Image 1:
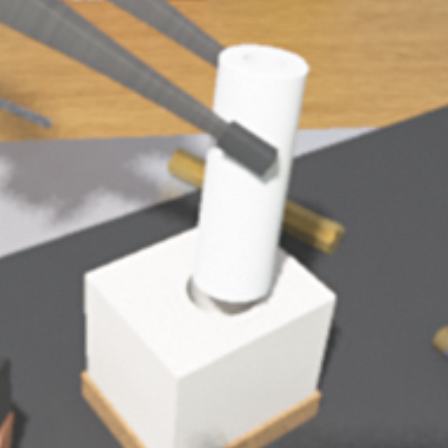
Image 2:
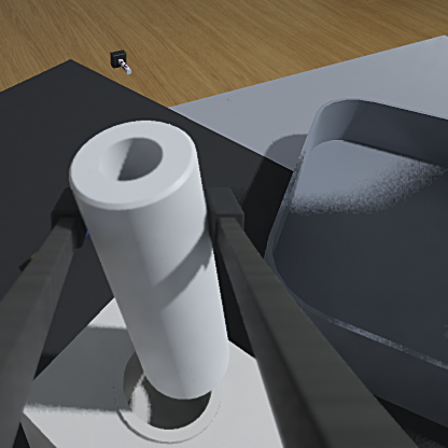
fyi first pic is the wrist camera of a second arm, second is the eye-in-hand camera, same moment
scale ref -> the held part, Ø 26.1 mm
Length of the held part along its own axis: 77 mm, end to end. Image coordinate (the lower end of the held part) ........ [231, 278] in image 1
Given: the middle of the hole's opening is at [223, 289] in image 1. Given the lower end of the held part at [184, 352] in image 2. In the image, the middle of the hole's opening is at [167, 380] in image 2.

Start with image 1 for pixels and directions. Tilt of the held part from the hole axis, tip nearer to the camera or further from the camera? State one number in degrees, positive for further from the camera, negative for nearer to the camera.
-11
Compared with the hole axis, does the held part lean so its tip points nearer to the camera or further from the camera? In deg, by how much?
11° nearer
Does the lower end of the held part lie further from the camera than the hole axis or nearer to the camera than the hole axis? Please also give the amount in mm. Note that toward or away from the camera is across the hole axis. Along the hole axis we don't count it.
5.4 mm nearer
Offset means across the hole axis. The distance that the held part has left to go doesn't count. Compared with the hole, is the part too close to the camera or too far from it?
Too close
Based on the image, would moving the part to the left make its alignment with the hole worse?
No
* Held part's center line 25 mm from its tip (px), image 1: [241, 213]
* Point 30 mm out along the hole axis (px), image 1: [230, 222]
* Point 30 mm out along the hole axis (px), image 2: [170, 325]
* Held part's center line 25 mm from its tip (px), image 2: [171, 304]
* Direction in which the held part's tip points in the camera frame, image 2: [0.19, 0.79, 0.59]
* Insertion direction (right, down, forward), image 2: [0.00, 0.80, 0.60]
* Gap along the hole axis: 10.3 mm
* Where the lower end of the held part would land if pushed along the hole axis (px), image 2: [183, 369]
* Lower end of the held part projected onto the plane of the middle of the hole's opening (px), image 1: [229, 300]
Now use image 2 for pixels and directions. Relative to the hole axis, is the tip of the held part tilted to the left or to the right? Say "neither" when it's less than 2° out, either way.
Right
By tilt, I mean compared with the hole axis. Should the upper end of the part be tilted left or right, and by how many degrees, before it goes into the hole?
Right, 11 degrees
